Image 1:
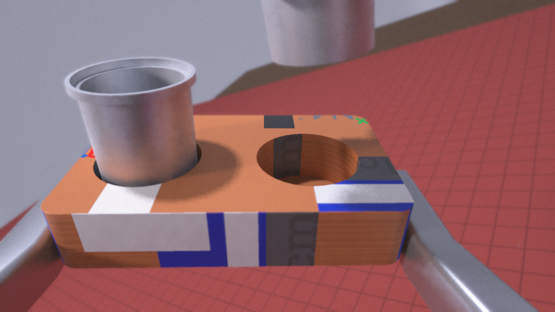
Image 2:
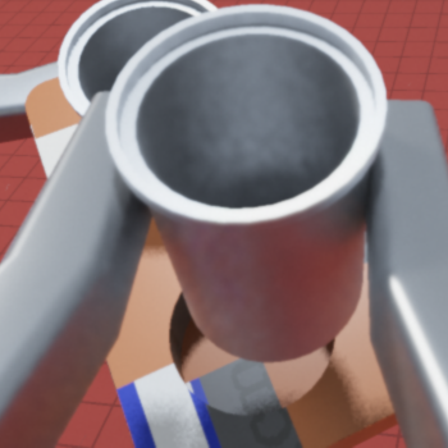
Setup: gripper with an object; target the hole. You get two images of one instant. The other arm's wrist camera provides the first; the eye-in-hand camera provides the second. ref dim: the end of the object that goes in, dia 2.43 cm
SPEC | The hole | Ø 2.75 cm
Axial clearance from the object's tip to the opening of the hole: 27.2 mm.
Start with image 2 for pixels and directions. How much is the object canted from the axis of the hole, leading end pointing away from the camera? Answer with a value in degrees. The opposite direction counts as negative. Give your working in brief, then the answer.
Leading end at (275, 277)
30 mm back along its center line: (254, 146)
If it were straight, that would be at (264, 187)
The difference has a component of 43.2 px further from the camera
At about 8.31 px/mm, that's 43.2 / 8.31 = 5.2 mm
Its tail end leans asin(5.2 / 30) = 10° that way, so its leading end points nearer to the camera
Answer: -10

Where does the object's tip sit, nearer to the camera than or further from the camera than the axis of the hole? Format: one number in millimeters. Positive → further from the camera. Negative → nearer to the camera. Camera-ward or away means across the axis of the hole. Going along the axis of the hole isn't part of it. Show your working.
Image 2: leading end at (275, 277), hole at (253, 327)
Image 1: leading end at (322, 50), hole at (307, 156)
Let g be the gap along the axis, d the offset away from image 2's camera, and s the offset to the right in image 2
s ≈ 4.4 mm
In image 2 it looks 5.7 mm out along the axis: 0.27 g + 0.96 d - 0.05 s = 5.7
In image 1 it looks 25.7 mm out along the axis: 0.86 g + 0.04 d + 0.5 s = 25.7
Solving: g = 27.4 mm, d = -1.5 mm
Answer: -1.5
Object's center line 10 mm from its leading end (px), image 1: (317, 5)
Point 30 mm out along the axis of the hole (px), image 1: (315, 42)
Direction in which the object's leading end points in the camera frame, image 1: [0.16, 0.86, 0.49]
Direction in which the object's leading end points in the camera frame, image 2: [0.00, 0.65, 0.76]
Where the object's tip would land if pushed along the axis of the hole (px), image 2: (281, 329)
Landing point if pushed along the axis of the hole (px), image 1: (314, 149)

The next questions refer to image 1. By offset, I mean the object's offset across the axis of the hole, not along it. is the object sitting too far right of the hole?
yes

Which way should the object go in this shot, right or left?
It should go left.
